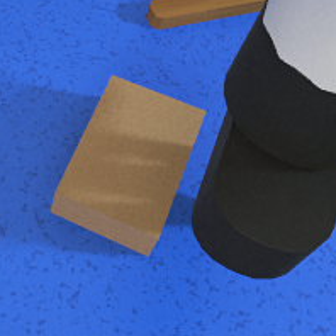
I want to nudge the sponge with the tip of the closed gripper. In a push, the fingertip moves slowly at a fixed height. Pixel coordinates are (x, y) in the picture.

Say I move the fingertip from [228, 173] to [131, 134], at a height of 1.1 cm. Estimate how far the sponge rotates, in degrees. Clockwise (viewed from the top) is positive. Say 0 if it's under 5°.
-25
